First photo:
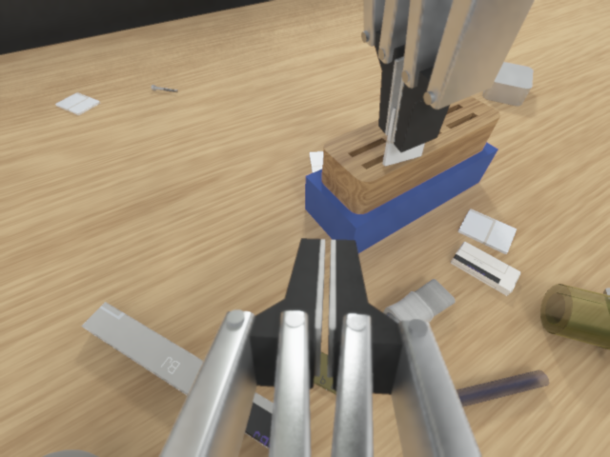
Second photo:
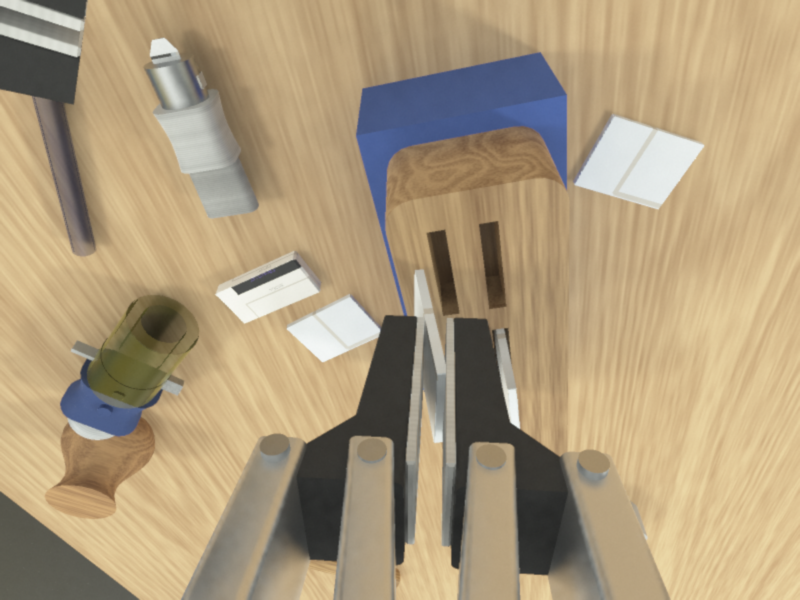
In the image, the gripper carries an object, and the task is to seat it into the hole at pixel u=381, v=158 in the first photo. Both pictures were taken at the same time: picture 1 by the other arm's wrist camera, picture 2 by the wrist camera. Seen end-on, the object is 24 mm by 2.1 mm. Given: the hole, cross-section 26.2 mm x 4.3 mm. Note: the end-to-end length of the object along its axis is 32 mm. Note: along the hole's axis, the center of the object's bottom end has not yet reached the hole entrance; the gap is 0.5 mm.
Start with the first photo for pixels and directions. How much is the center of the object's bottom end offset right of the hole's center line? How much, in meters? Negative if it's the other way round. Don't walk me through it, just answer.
0.0109

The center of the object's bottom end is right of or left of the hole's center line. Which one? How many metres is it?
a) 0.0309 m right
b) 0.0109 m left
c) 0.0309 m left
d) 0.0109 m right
d

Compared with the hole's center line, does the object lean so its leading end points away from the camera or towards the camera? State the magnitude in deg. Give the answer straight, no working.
towards, 6°

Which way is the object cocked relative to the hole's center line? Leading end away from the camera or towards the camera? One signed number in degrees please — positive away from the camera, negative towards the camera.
-6

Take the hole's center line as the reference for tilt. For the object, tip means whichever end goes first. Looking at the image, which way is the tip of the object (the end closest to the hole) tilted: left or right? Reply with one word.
right

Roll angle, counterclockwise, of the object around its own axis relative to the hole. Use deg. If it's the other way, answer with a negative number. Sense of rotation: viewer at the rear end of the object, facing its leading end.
-10

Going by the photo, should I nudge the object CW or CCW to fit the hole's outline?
Nudge it 10° CCW.
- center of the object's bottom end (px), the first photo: (402, 160)
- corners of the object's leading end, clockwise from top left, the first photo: (382, 164), (418, 154), (421, 156), (384, 166)
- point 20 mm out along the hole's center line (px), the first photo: (389, 127)
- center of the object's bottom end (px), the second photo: (418, 306)
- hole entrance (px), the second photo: (444, 275)
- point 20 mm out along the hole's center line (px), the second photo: (450, 334)
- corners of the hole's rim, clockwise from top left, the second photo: (426, 232), (445, 229), (459, 313), (443, 316)
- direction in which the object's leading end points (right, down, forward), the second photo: [-0.12, -0.67, 0.73]
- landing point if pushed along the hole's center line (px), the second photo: (418, 304)
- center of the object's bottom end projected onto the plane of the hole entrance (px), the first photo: (401, 161)

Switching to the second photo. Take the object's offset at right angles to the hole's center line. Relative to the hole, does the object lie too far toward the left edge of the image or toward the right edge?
It lies too far toward the left edge.

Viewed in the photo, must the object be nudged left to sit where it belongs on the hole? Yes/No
No
